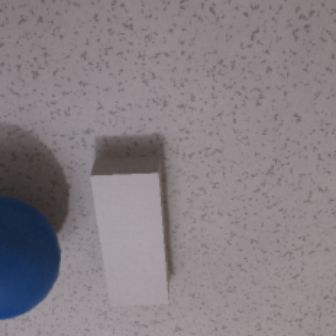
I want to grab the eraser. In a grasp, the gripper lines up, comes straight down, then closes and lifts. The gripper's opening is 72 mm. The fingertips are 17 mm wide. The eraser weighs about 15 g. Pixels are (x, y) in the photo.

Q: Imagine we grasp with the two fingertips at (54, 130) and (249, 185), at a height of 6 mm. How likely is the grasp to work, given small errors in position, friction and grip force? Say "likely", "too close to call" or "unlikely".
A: too close to call
